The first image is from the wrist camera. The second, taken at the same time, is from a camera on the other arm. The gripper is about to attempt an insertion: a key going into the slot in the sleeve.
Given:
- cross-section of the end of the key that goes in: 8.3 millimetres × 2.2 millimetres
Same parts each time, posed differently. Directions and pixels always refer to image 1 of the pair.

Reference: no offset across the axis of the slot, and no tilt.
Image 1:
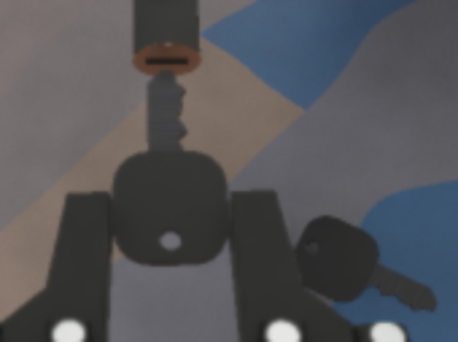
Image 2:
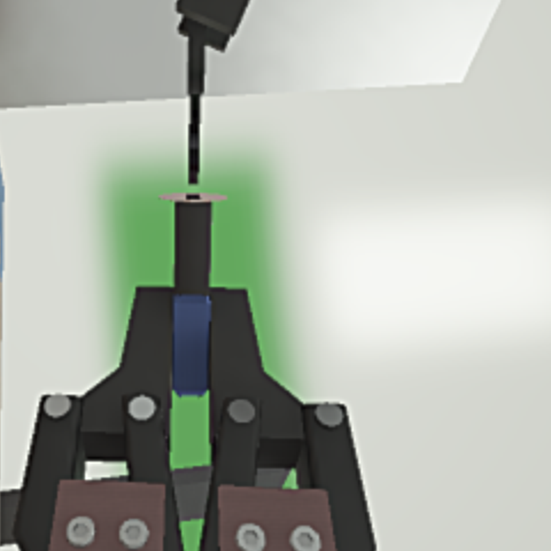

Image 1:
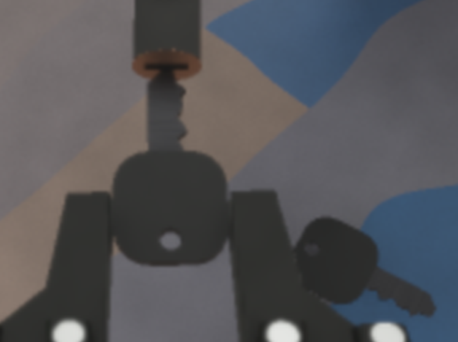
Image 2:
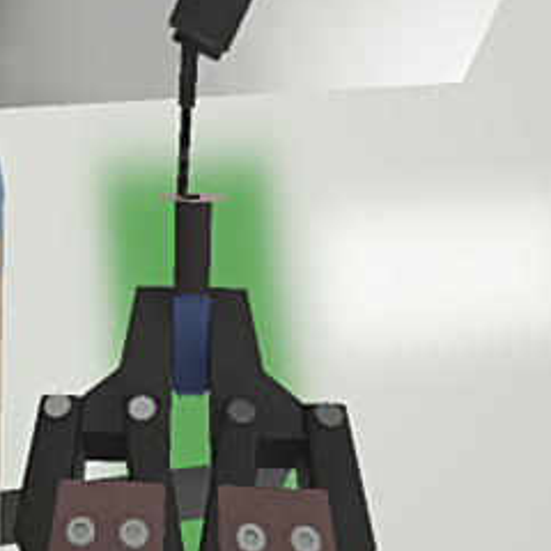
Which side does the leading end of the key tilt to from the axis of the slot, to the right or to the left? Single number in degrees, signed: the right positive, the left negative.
-1.6
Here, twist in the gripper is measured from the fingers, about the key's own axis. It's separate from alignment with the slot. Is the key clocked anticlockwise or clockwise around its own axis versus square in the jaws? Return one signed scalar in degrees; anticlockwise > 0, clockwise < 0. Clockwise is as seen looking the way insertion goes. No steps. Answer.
0.0
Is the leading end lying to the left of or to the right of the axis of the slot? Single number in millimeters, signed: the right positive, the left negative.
0.1
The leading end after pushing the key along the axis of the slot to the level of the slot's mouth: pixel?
(167, 71)
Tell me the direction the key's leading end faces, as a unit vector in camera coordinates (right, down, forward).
[0.02, -0.91, 0.40]

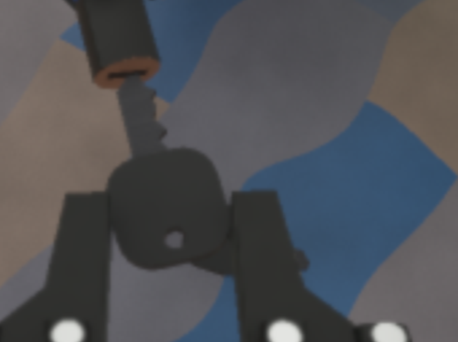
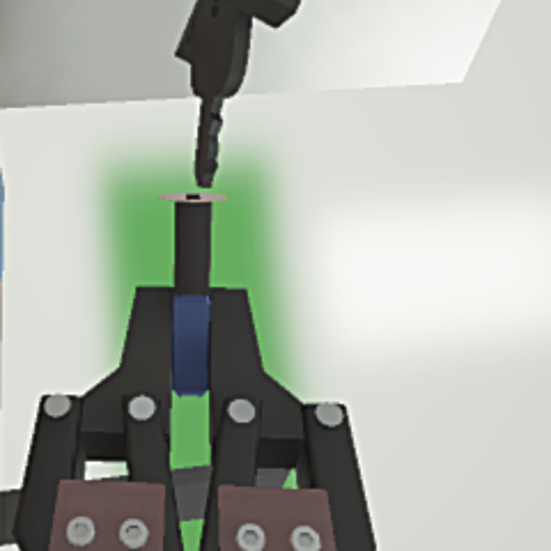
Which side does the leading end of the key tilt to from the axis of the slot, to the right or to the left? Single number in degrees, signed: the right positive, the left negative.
0.0
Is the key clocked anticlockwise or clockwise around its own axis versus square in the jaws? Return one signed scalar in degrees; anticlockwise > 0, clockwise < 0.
2.9
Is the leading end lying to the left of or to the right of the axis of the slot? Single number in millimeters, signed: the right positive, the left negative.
0.9
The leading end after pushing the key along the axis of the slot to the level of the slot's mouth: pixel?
(130, 69)
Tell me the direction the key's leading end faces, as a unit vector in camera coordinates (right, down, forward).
[-0.21, -0.88, 0.43]

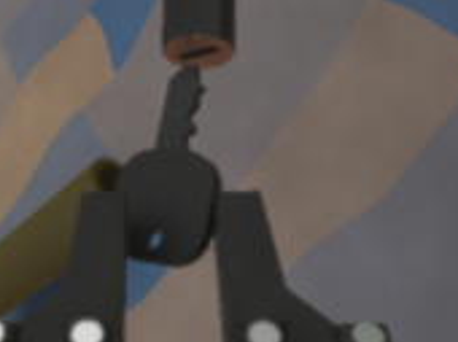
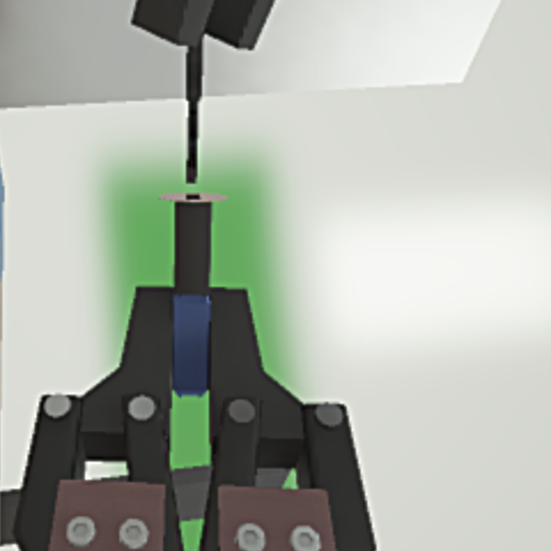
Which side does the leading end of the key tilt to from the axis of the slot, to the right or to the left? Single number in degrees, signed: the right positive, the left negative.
9.6
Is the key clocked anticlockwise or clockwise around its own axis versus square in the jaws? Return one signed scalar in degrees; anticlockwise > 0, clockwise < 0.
31.4
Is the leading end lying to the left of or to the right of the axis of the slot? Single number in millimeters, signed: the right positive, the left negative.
-1.1
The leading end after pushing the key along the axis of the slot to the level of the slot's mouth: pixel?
(192, 55)
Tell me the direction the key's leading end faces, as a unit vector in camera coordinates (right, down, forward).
[0.23, -0.94, 0.27]

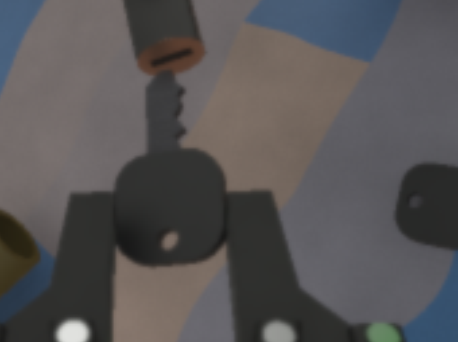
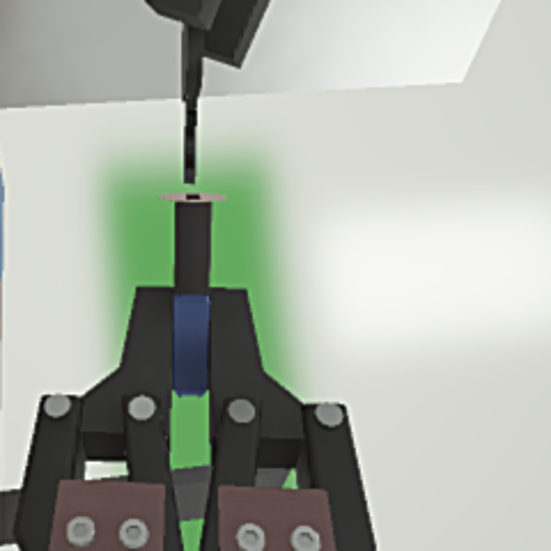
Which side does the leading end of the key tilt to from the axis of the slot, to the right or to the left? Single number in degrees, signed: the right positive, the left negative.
10.5
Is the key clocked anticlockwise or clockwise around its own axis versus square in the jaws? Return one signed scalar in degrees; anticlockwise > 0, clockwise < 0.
20.1
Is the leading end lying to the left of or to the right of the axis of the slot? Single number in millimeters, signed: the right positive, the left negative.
-1.7
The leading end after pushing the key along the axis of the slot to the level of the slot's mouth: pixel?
(164, 61)
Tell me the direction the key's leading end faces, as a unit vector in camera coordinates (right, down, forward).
[0.02, -0.91, 0.40]

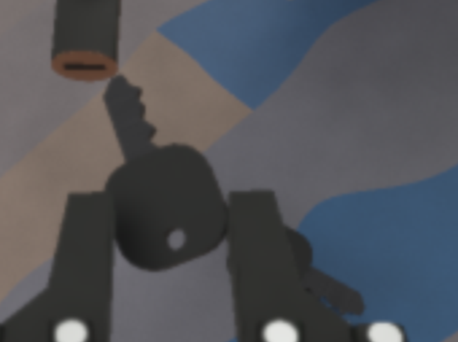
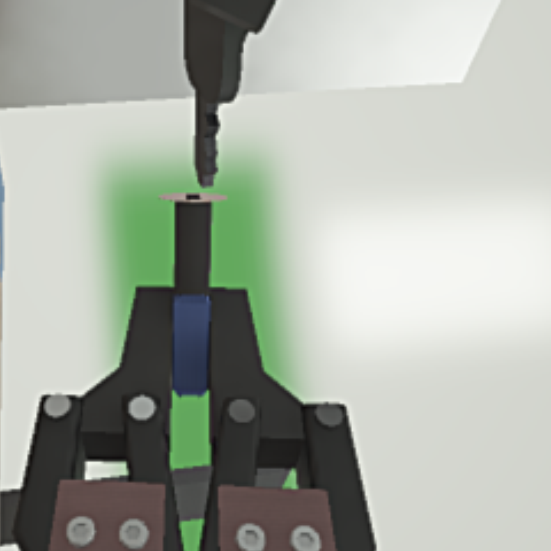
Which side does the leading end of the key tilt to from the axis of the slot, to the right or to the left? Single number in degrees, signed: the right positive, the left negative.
-20.7
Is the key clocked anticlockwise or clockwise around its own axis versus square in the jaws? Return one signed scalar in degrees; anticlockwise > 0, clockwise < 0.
17.1
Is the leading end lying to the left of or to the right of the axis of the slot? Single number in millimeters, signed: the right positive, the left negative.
7.0
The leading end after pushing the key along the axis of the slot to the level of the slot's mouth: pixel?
(118, 62)
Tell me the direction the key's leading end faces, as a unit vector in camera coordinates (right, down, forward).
[-0.30, -0.88, 0.38]
